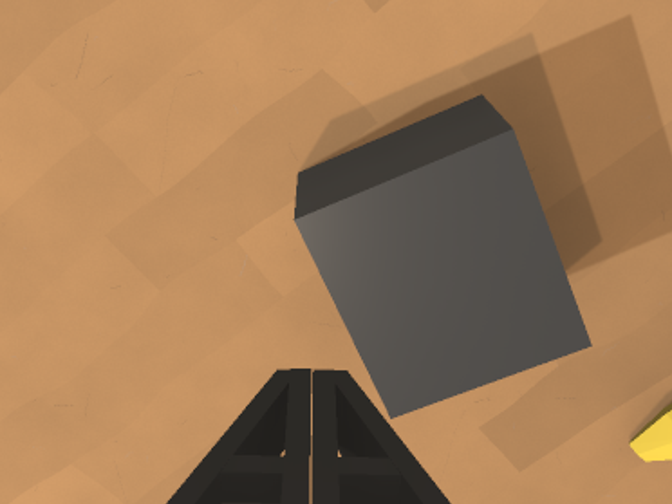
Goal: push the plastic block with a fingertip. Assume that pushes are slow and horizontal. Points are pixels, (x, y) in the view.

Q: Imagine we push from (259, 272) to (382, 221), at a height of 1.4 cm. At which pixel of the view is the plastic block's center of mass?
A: (436, 254)

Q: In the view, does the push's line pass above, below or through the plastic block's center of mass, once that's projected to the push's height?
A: Above it

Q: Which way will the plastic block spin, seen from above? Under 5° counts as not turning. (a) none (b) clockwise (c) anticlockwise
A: b
